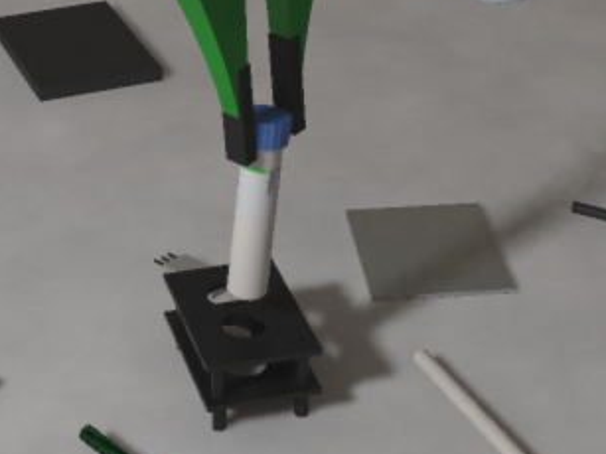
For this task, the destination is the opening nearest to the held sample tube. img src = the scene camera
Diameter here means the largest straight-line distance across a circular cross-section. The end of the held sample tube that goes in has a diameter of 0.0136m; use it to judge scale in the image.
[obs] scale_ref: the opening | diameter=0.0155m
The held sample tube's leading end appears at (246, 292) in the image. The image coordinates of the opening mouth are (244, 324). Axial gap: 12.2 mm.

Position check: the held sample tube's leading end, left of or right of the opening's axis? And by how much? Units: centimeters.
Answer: 0.09 cm right

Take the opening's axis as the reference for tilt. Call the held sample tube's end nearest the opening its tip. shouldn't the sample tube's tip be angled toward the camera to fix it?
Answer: no

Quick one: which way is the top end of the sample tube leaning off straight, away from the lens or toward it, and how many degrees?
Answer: Away from the lens, 5°

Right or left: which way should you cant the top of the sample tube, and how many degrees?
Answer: Left, 6 degrees

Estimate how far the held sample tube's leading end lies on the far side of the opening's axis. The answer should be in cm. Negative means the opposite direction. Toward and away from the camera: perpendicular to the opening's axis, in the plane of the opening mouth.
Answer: 0.10
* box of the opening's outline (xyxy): [221, 312, 266, 336]
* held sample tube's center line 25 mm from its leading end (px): (254, 225)
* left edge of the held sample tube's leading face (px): (228, 290)
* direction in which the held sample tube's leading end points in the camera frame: [-0.10, 0.92, 0.37]
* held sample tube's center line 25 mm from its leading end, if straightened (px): (246, 228)
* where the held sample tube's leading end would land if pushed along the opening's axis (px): (246, 322)
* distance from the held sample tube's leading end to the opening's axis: 0.13 cm
